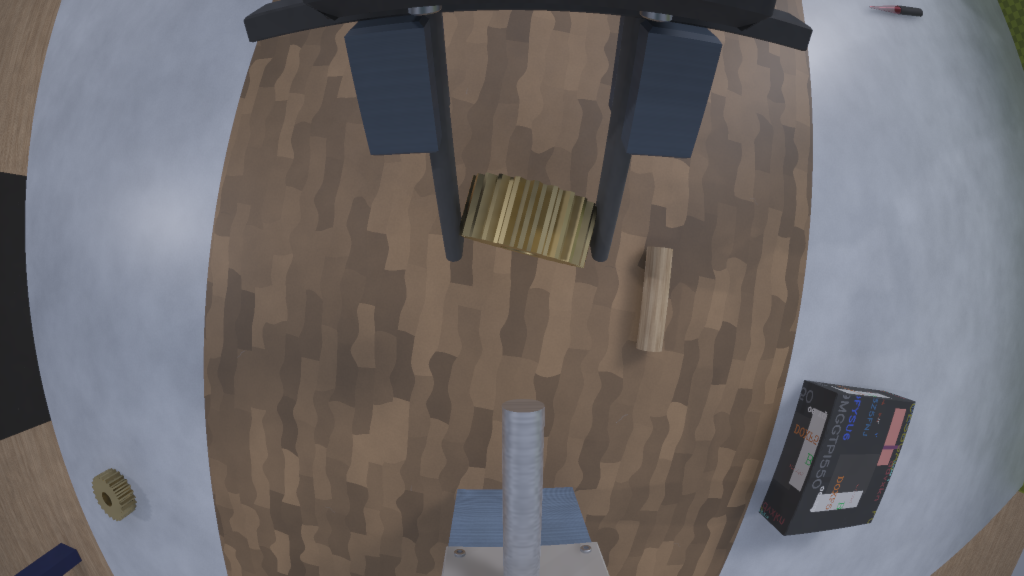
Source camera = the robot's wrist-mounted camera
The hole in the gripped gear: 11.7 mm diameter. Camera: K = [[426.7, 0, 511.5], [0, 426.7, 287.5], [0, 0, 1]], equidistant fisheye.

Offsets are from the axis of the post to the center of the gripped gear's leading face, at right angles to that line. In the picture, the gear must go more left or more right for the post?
More right
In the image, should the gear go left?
No
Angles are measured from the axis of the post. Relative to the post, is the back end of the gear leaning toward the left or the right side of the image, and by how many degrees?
Toward the right side, 14.6 degrees
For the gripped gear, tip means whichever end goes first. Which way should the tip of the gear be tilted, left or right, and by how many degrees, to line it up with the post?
Right, 14.6 degrees
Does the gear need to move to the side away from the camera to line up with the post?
No
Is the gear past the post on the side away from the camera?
Yes
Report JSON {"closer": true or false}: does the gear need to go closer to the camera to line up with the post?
{"closer": true}
